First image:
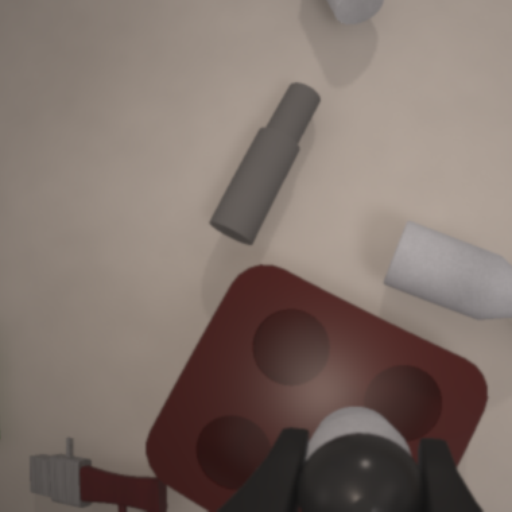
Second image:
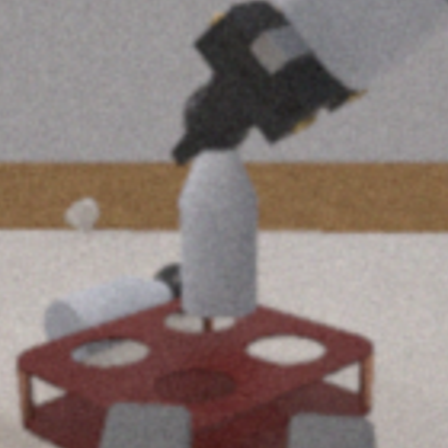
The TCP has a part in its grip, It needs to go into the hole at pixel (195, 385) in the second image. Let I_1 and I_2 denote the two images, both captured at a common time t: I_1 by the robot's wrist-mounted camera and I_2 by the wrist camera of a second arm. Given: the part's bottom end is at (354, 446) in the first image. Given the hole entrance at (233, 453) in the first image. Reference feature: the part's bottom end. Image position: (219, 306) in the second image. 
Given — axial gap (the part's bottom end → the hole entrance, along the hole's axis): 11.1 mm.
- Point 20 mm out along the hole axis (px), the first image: (217, 461)
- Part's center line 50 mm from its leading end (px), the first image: (359, 478)
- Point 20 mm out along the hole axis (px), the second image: (193, 323)
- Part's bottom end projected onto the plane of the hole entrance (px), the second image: (220, 337)
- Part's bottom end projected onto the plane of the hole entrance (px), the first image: (354, 442)

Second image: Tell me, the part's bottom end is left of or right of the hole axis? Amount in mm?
Right, 8.2 mm

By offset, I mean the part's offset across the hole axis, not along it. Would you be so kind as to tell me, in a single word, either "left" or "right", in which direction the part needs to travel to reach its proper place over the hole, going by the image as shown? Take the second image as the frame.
left

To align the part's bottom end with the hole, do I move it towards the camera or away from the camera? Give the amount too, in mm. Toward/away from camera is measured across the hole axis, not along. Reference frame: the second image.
Towards, 39.0 mm

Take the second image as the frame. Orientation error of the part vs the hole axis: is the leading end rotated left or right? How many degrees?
Left, 0.7°
